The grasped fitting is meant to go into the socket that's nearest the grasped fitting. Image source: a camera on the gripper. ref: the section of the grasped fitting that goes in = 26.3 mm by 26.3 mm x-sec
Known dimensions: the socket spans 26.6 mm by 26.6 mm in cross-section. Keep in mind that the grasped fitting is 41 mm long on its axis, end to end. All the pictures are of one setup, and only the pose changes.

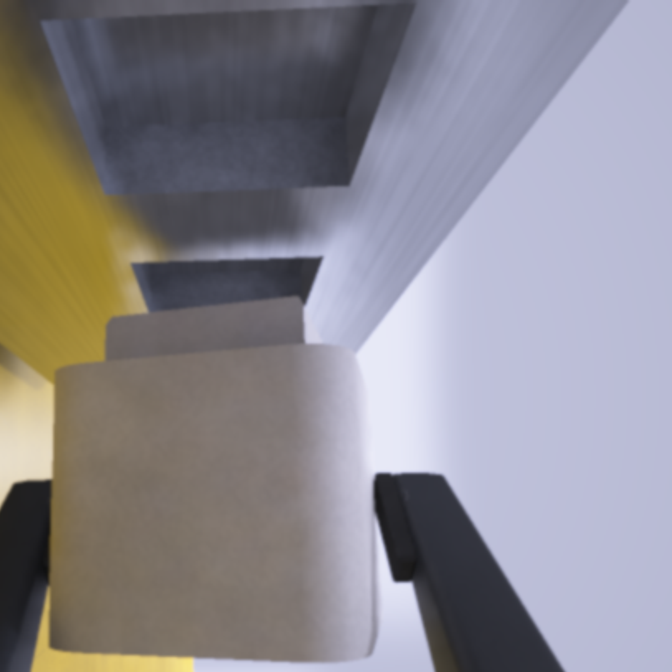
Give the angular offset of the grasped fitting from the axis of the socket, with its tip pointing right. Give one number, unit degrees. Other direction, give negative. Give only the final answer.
0

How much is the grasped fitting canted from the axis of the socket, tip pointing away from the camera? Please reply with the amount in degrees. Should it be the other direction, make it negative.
0

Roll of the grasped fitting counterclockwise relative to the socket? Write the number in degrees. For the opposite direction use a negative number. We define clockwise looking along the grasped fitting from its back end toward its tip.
15

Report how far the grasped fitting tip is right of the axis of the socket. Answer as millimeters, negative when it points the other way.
-0.2
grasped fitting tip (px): (225, 331)
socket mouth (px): (226, 291)

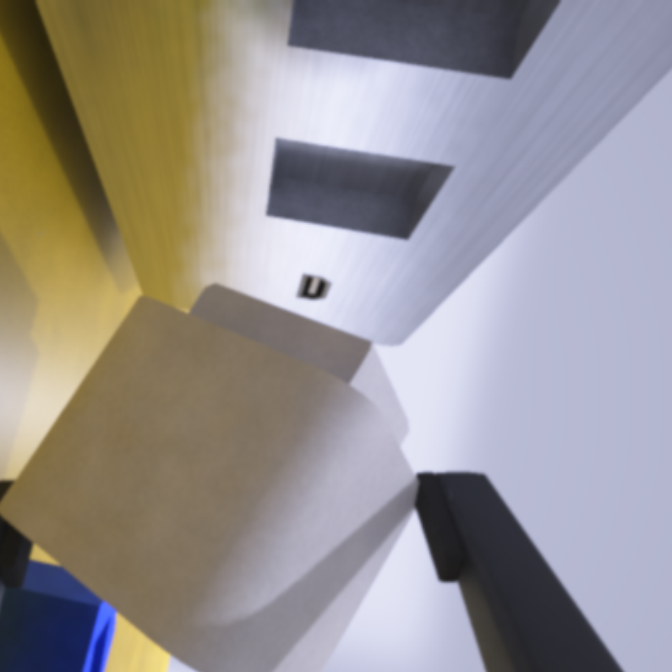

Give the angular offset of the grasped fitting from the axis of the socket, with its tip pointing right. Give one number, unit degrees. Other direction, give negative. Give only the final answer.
21

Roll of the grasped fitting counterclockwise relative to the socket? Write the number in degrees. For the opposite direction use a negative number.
27
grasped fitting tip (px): (315, 353)
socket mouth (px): (348, 194)

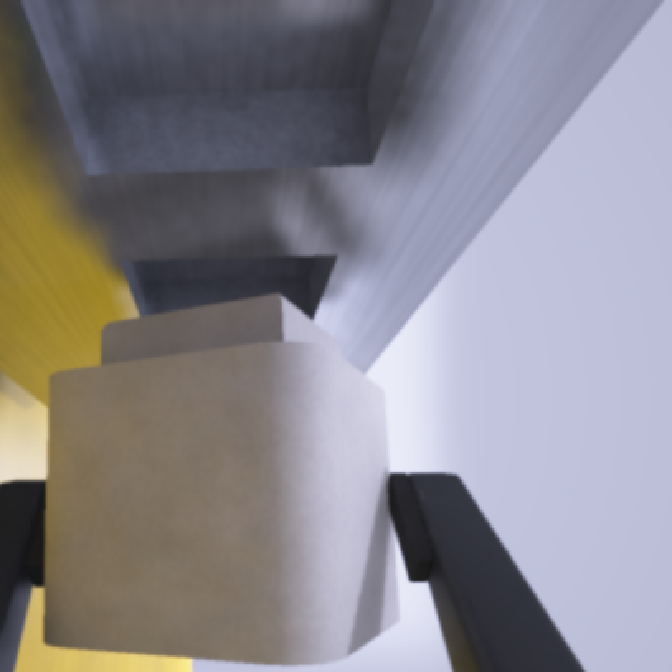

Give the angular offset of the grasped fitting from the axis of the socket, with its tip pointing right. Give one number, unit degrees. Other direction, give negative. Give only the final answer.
0

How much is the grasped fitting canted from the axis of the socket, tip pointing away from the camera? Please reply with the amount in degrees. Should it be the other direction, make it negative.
-2

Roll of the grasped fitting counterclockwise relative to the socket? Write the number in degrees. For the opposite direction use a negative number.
25

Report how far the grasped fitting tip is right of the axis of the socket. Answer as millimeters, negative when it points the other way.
-0.2
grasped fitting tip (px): (227, 331)
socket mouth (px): (227, 297)

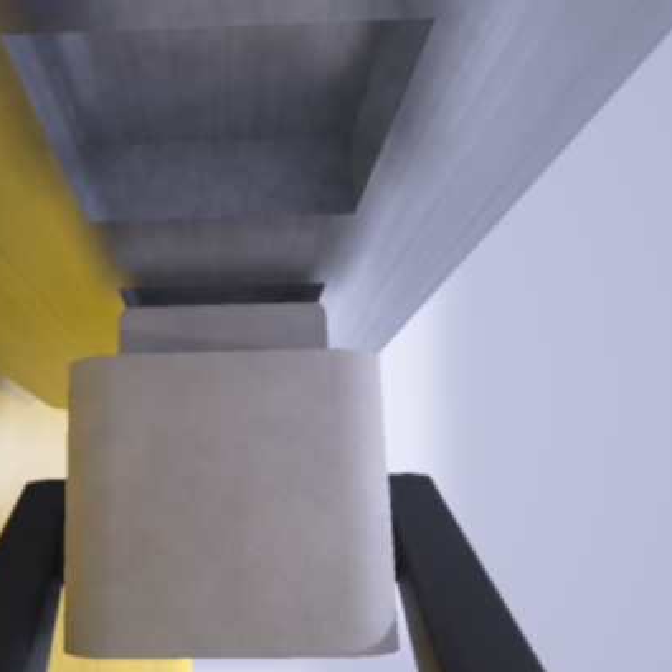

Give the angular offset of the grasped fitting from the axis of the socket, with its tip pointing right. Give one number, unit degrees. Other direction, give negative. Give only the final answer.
0

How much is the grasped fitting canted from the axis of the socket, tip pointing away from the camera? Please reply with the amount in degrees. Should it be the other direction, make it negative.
0

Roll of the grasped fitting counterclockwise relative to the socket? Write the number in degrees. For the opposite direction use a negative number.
0

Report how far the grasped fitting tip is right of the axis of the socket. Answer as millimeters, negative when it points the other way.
0.0
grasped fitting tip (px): (222, 331)
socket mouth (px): (221, 316)

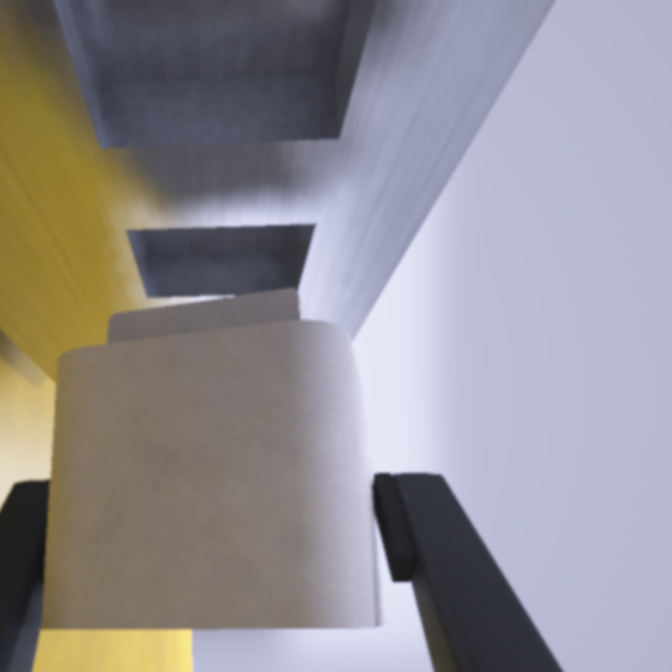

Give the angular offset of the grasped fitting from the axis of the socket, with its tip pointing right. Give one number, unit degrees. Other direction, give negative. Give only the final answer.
0

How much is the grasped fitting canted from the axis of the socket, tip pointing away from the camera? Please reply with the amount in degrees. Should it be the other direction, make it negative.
5

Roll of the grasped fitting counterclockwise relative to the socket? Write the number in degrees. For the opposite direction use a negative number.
15

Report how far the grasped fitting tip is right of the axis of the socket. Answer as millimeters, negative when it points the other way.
0.3
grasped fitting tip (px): (225, 335)
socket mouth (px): (221, 265)

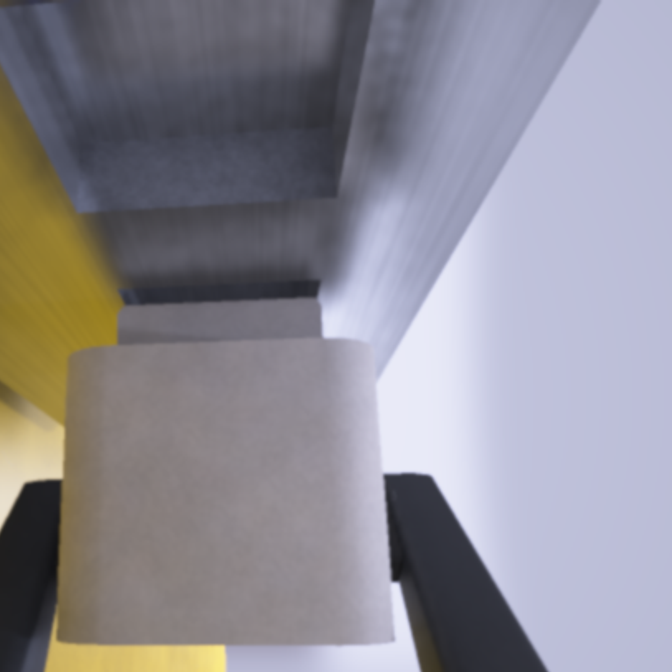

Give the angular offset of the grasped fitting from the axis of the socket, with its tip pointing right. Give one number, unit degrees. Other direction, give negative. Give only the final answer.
0

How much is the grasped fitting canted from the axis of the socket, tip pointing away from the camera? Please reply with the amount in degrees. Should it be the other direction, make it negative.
-1

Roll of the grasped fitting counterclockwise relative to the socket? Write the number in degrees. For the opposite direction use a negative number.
0

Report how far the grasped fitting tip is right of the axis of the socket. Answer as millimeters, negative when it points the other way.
0.0
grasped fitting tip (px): (223, 333)
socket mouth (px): (223, 320)

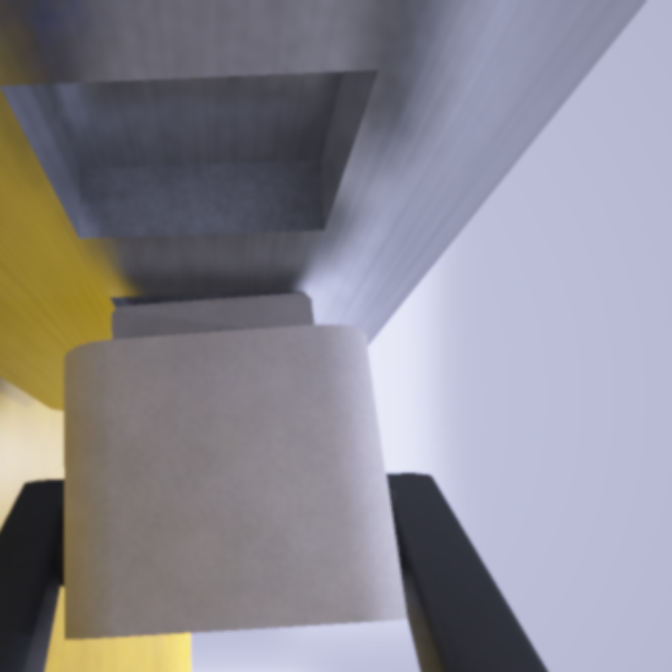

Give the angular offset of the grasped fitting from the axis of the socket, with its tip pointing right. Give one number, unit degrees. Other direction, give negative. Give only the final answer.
-3

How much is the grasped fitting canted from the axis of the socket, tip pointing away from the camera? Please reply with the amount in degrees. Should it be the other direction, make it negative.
7

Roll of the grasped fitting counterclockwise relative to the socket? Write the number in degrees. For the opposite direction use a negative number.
0

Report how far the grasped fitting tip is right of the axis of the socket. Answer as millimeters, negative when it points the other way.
0.6
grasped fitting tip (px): (212, 335)
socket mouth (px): (208, 322)
